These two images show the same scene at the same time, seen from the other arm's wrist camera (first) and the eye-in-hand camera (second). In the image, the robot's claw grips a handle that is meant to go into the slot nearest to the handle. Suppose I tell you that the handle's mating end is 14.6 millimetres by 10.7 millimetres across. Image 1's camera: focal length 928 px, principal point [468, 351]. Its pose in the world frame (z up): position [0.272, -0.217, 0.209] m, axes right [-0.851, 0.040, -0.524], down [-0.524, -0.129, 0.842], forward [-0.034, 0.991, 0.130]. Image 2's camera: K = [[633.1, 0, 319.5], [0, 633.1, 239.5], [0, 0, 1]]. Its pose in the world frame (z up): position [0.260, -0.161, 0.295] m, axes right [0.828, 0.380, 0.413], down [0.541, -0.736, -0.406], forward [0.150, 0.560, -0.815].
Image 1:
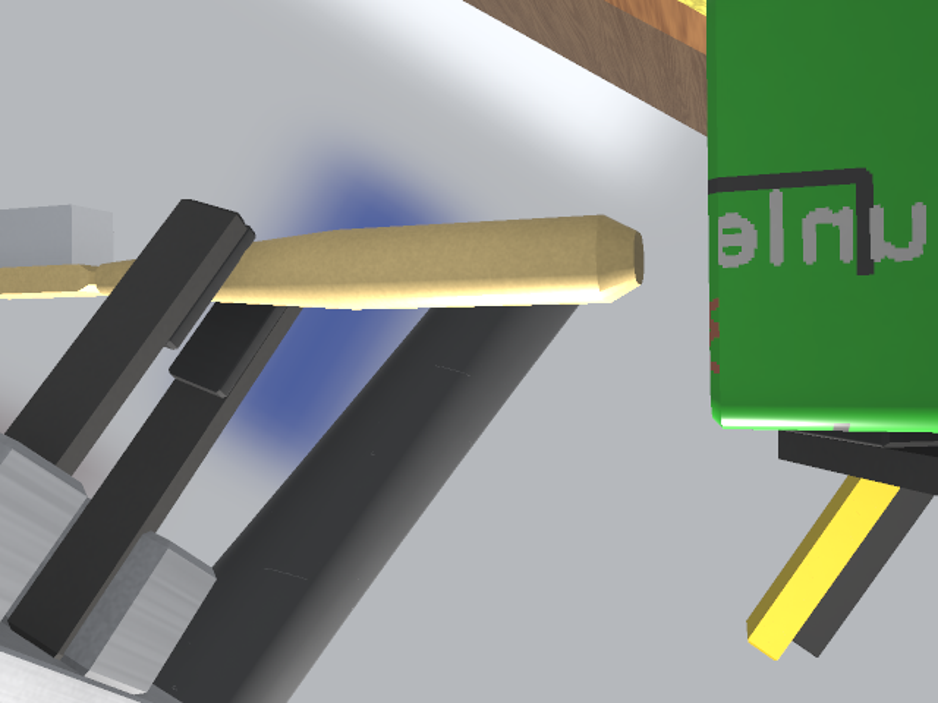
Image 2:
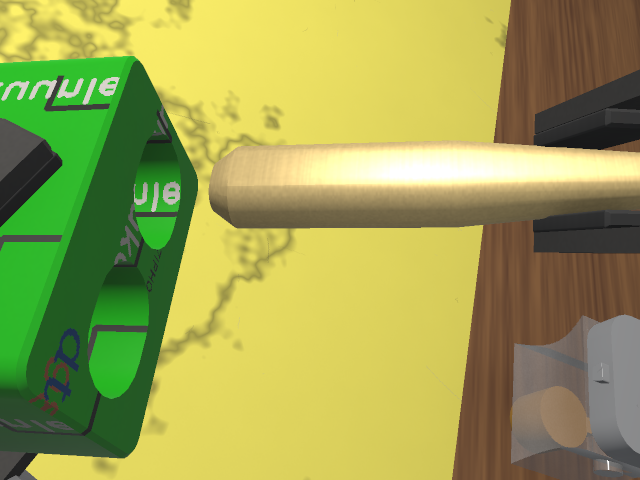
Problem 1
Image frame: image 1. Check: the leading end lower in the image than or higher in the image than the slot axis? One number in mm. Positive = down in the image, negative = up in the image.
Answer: 2
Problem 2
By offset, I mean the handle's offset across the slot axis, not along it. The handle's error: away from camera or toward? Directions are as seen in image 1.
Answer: Toward the camera.
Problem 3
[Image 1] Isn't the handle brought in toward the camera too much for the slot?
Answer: Yes
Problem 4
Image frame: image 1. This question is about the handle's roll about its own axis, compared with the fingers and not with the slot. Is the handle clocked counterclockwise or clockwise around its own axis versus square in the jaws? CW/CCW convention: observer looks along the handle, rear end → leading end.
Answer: clockwise
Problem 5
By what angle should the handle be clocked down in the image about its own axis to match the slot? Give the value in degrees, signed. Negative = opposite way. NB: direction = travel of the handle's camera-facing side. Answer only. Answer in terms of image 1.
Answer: 0
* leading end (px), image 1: [639, 258]
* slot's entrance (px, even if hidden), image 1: [735, 235]
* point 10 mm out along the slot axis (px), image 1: [652, 239]
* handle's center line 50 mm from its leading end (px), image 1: [283, 272]
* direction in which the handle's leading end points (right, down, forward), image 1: [0.95, -0.01, -0.32]
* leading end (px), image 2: [216, 187]
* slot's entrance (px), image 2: [159, 190]
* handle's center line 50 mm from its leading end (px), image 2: [520, 182]
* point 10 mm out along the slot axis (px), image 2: [213, 189]
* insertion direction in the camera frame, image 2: [-0.99, 0.00, 0.17]
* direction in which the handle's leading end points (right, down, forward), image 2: [-0.99, 0.00, 0.17]
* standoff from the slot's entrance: 11 mm
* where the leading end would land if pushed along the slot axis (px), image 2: [153, 188]
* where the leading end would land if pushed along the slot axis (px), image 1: [735, 254]
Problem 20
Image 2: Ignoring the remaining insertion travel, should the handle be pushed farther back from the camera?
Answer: Yes.
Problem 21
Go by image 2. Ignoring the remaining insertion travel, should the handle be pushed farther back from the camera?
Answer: Yes.
